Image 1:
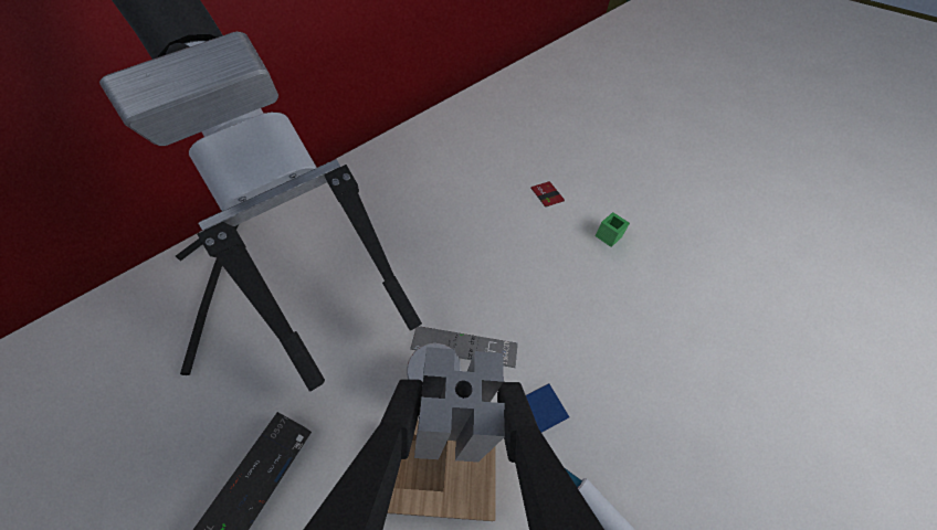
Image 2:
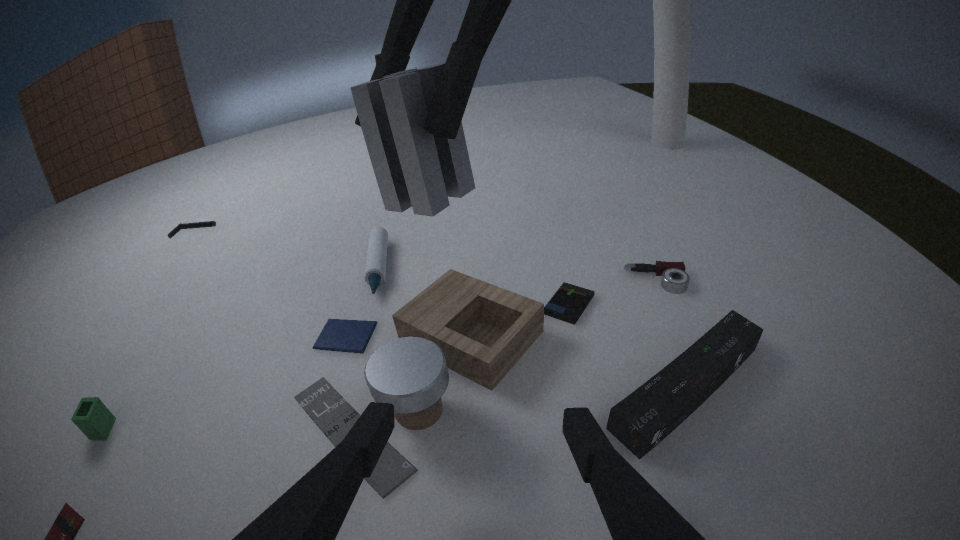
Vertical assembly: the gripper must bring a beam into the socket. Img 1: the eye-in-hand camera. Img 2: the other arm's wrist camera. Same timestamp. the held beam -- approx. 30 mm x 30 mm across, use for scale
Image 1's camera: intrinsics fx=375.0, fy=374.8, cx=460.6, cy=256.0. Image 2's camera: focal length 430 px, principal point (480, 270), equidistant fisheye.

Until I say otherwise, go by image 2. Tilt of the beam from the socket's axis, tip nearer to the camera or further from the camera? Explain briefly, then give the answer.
If it were straight, the beam would be seen about 65° from end-on
It's seen about 70° from end-on
Its tail end leans 70 - 65 = 5° further from the camera, so its tip points nearer to the camera
Final answer: Nearer
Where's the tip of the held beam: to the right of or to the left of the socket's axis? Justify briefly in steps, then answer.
Tip at (430, 198), socket at (483, 319)
Gap along the axis ≈ 70.8 mm
Pushed straight in, it lands at (450, 316)
Its miss has a component of 32.8 px to the left
Scale that way ≈ 1.85 px/mm
Offset = 32.8 / 1.85 = 17.7 mm
Final answer: Left
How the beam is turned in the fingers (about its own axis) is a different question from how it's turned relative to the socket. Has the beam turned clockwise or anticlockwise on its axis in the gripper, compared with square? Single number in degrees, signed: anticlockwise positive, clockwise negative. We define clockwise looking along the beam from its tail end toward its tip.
-1
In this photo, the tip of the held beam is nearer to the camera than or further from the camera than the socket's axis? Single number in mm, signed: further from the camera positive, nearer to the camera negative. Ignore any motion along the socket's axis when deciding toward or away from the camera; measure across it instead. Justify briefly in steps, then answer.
Tip at (430, 198), socket at (483, 319)
Gap along the axis ≈ 70.8 mm
Pushed straight in, it lands at (450, 316)
Its miss has a component of 8.3 px further from the camera
Scale that way ≈ 1.21 px/mm
Offset = 8.3 / 1.21 = 6.9 mm
Final answer: 6.9
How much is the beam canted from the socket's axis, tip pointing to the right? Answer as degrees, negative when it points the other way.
5
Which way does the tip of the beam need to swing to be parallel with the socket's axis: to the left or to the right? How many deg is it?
5 degrees left
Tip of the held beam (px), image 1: (448, 425)
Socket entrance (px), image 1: (421, 461)
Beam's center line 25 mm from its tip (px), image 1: (453, 412)
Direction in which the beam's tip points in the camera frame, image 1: [-0.12, 0.59, 0.80]
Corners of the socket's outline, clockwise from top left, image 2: (444, 326), (478, 295), (523, 313), (490, 347)
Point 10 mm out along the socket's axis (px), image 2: (482, 305)
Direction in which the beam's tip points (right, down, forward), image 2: [0.19, 0.84, 0.52]
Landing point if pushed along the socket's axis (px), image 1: (450, 450)
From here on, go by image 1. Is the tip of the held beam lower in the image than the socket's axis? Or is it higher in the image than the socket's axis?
Higher
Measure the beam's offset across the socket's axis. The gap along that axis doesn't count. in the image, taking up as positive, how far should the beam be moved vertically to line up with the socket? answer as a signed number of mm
-6.2 mm
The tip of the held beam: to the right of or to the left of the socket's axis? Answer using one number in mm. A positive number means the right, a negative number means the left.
18.0
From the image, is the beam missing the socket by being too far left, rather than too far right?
No
